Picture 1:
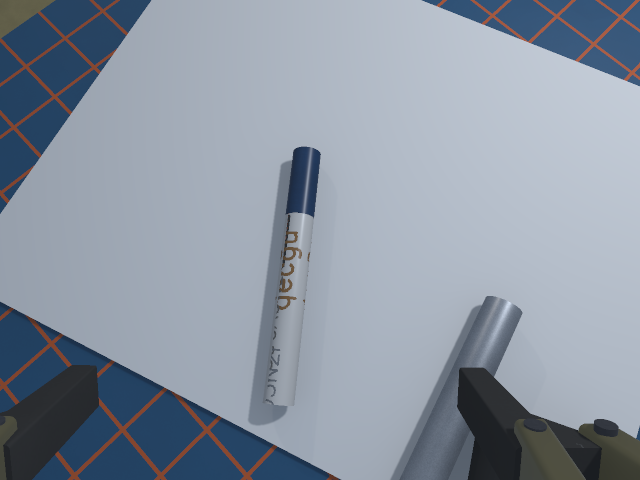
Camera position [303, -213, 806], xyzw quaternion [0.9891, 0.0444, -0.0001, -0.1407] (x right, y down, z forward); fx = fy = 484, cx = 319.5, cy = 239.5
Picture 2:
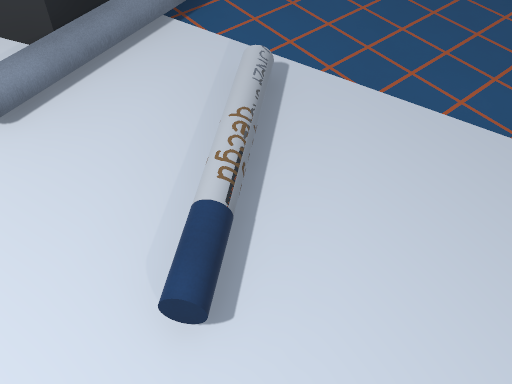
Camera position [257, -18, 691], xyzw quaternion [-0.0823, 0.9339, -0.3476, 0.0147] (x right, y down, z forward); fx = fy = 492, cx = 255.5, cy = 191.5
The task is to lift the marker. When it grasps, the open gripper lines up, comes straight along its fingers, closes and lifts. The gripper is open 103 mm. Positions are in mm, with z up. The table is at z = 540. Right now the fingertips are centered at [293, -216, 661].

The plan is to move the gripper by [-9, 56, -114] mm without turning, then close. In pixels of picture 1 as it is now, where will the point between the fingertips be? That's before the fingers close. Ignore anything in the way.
[288, 276]

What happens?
It's held firmly, and lifts cleanly.

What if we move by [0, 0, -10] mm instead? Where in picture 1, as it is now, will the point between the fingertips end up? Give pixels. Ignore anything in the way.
[280, 386]

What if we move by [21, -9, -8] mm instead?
[347, 424]
